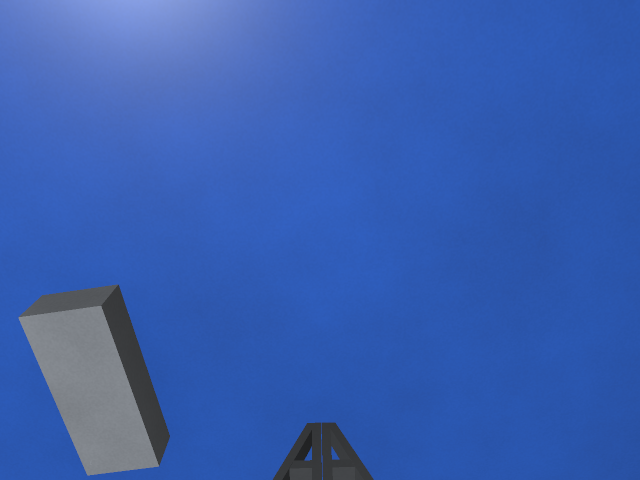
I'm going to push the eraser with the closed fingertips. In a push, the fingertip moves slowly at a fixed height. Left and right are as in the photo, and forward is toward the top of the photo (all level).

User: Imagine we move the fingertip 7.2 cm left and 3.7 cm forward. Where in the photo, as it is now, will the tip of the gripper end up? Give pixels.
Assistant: [72, 331]

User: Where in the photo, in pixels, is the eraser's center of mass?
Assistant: [102, 383]

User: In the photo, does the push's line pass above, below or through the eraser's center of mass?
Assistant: Above it

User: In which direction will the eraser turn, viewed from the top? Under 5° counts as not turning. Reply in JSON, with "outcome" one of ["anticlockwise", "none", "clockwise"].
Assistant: {"outcome": "anticlockwise"}

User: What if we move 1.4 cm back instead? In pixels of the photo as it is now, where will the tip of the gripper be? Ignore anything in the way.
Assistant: [321, 463]
